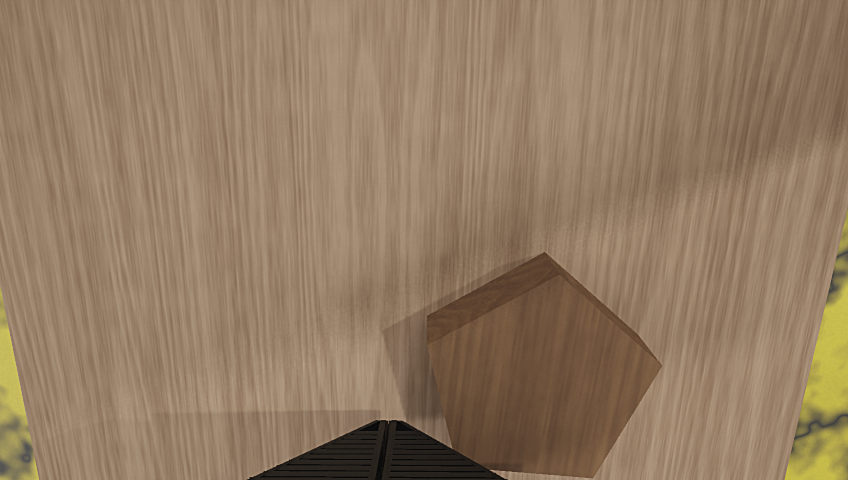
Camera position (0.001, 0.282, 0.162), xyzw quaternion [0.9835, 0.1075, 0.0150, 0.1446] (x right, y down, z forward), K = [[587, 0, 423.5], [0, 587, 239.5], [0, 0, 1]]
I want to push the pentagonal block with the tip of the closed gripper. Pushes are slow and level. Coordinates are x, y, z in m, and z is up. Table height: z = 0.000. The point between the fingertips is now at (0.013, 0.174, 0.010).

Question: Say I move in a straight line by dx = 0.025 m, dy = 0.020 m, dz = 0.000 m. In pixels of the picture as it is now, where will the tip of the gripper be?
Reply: (485, 397)

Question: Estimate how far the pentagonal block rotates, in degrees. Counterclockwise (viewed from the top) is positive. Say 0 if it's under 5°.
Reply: 0

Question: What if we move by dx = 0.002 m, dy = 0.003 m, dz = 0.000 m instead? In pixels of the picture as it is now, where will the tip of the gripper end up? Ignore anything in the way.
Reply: (397, 430)

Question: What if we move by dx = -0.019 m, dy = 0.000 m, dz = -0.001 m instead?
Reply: (327, 424)
